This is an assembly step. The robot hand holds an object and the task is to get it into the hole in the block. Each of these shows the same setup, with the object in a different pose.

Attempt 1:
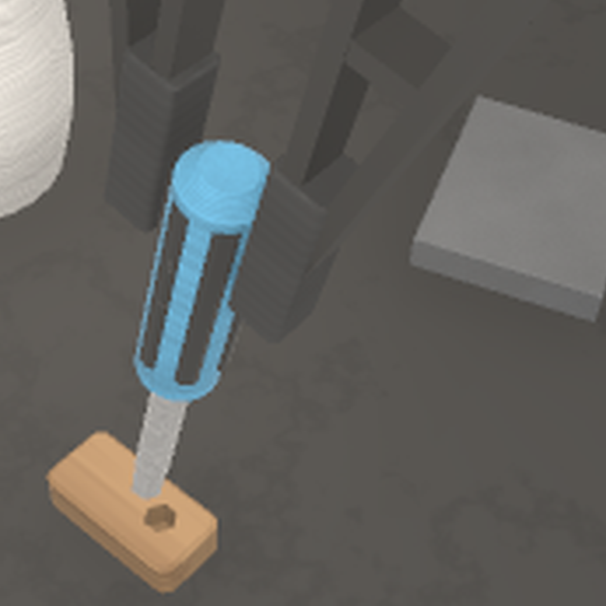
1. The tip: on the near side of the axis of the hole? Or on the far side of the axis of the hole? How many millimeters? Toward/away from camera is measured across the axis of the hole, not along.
2.9 mm to the near side
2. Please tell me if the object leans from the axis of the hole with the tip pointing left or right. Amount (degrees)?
8° left
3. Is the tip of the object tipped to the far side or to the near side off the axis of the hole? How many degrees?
9° to the far side
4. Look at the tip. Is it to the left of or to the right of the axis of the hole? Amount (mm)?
2.5 mm left

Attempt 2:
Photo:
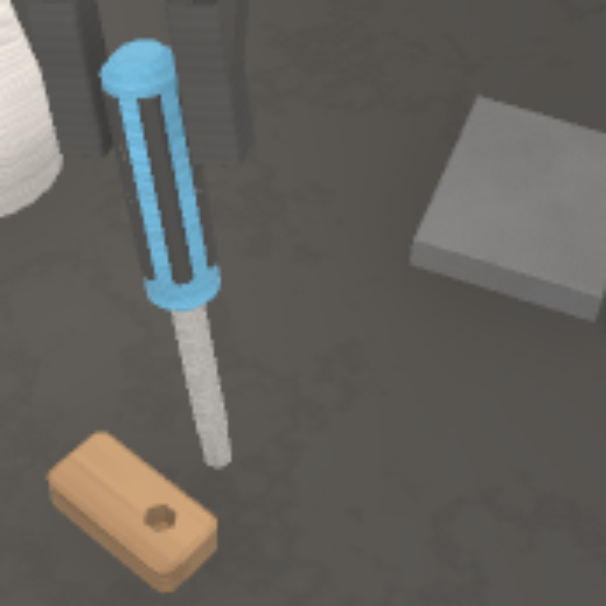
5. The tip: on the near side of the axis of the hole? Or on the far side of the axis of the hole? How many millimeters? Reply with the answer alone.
14.8 mm to the far side
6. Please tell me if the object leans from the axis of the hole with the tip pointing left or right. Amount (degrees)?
8° right
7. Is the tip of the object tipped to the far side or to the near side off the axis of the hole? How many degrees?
9° to the near side
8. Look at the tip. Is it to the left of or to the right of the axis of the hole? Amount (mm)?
13.4 mm right

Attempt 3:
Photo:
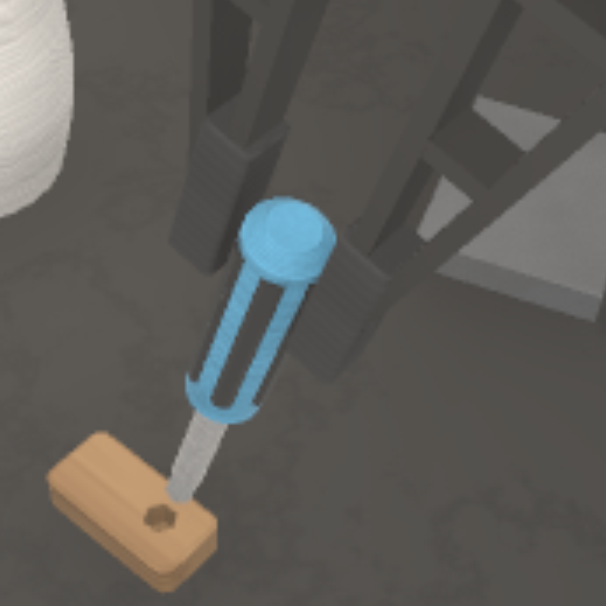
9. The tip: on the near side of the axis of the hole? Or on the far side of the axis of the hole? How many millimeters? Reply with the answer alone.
5.0 mm to the far side
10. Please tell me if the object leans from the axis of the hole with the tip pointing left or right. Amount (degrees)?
10° left
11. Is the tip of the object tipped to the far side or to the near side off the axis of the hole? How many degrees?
11° to the far side
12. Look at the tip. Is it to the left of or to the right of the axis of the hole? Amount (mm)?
4.6 mm right

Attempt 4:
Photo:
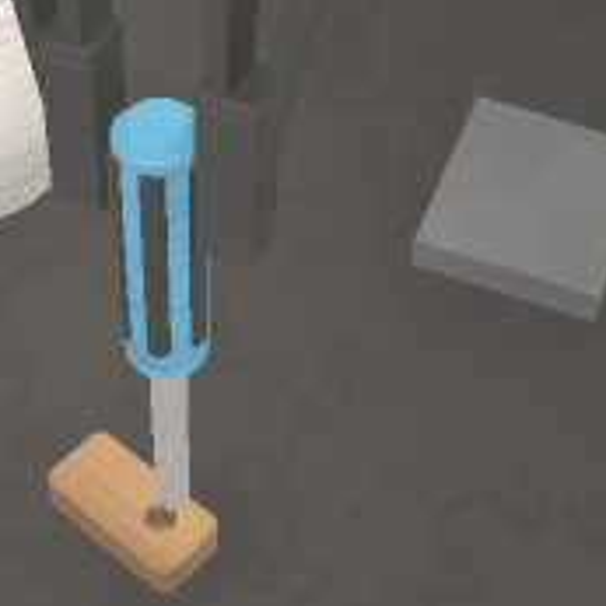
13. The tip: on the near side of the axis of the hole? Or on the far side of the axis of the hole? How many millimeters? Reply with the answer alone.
3.0 mm to the near side
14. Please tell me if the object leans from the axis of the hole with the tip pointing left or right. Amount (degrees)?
0°
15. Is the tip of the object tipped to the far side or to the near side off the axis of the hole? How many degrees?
0°
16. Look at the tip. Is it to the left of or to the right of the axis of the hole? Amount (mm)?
3.1 mm right

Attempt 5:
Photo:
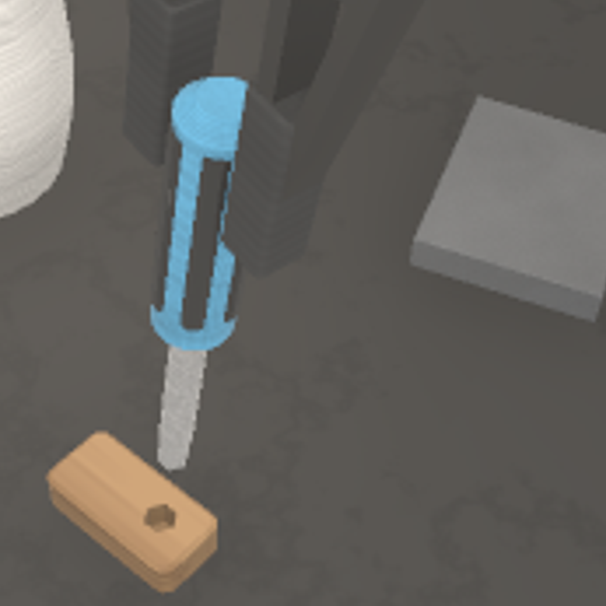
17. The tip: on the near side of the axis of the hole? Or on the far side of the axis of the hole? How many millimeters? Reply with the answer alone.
2.8 mm to the far side
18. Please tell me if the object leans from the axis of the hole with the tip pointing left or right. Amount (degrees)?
5° left
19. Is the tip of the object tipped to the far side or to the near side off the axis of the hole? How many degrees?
5° to the far side
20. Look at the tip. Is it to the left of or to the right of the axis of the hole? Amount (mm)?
3.3 mm right

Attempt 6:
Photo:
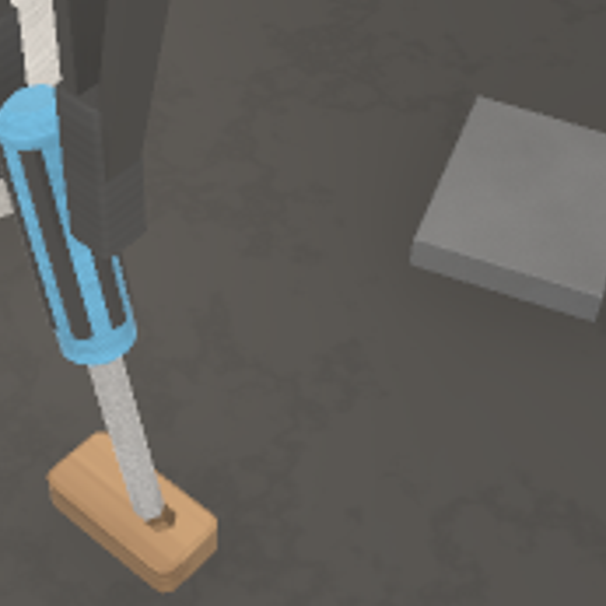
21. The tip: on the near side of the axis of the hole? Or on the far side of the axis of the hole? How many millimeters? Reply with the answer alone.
0.1 mm to the near side
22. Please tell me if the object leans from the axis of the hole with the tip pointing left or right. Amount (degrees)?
8° right
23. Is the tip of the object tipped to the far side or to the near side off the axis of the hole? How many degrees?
9° to the near side
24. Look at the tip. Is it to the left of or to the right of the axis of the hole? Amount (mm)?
2.2 mm left

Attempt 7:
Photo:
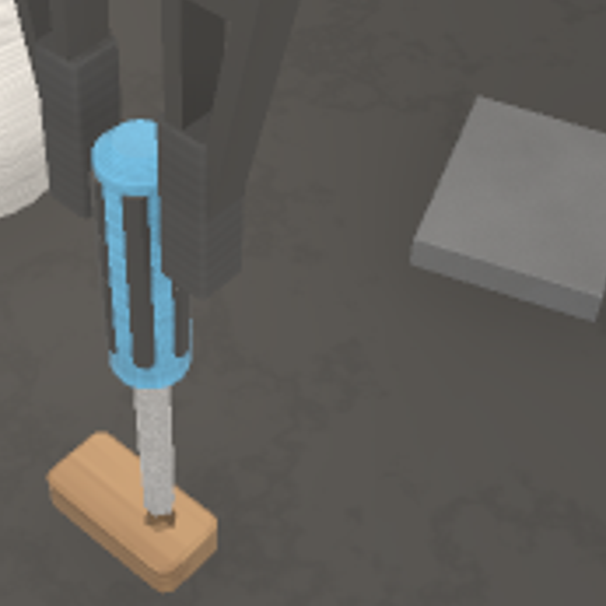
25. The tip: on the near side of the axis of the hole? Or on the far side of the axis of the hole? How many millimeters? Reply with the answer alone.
0.0 mm
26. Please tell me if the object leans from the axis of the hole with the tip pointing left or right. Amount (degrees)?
0°
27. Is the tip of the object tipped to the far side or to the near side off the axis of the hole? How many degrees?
0°
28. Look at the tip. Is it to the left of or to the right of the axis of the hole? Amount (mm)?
0.0 mm

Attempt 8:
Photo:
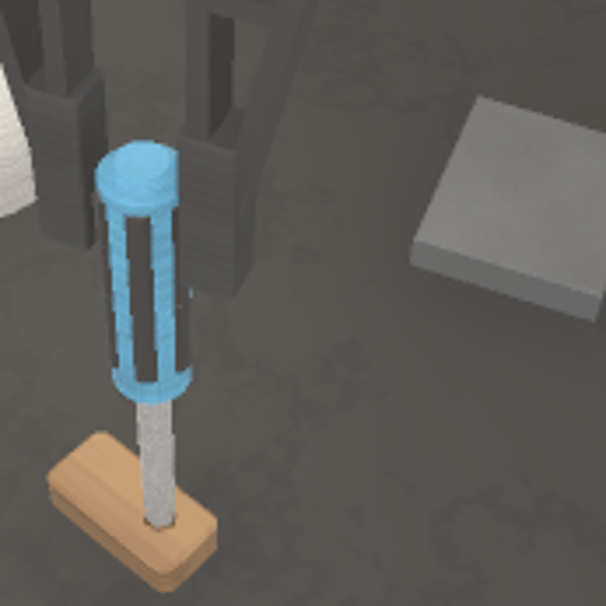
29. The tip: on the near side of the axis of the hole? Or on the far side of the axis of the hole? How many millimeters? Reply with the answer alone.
0.0 mm
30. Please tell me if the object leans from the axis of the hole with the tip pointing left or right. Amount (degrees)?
0°
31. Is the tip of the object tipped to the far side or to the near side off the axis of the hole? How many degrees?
0°
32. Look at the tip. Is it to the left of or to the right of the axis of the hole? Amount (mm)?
0.0 mm
